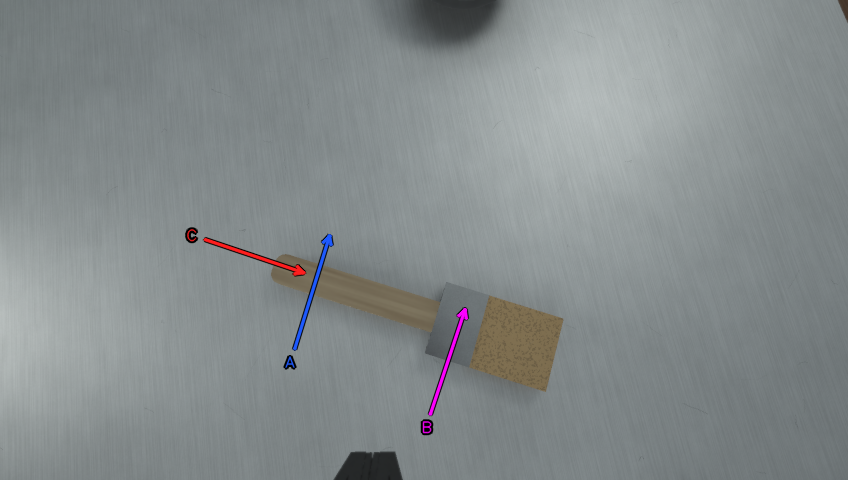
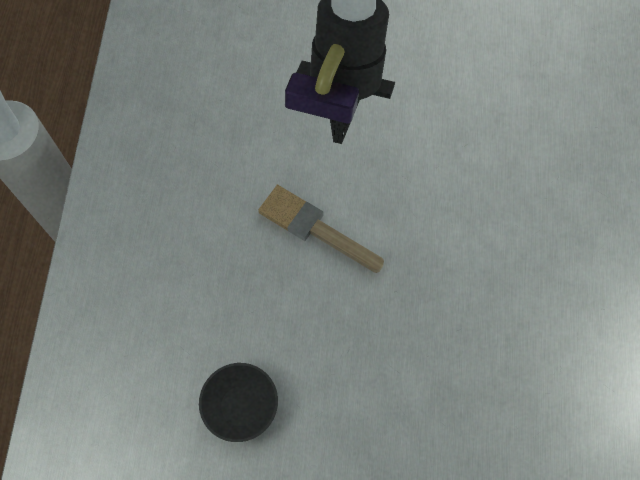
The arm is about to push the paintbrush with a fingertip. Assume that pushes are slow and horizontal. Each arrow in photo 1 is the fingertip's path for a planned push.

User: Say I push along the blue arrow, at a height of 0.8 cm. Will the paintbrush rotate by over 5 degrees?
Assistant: Yes
